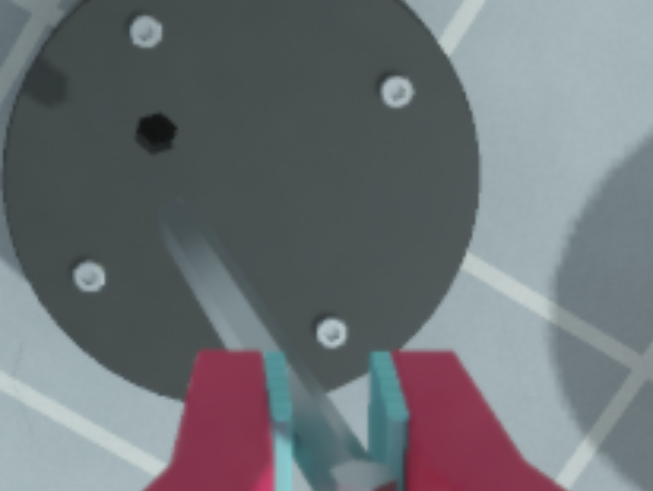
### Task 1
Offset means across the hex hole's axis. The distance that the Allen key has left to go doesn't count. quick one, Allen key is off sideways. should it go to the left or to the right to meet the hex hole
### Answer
to the left
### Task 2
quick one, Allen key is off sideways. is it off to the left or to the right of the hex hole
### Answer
to the right
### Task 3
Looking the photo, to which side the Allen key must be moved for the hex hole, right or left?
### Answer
Left
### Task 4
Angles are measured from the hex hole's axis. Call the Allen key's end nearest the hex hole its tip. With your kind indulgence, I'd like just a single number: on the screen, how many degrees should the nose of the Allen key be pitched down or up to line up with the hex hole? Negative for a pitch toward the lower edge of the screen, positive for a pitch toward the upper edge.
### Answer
-3°
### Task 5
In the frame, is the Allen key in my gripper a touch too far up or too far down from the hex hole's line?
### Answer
down
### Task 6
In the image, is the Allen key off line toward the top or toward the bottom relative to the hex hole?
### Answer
Toward the bottom
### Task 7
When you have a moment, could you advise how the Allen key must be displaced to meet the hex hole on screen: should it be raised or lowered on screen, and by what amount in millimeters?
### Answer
Raised, 5.6 mm
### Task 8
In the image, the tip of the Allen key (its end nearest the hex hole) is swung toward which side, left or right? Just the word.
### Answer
left
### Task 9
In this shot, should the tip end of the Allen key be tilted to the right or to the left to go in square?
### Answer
It should be tilted to the right.
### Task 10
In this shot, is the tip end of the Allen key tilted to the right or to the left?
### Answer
It's tilted to the left.
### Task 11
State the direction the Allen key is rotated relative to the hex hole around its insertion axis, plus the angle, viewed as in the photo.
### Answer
counterclockwise, 13°
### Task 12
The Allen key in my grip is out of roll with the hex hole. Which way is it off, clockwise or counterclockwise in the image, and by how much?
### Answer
Counterclockwise, by 13°.
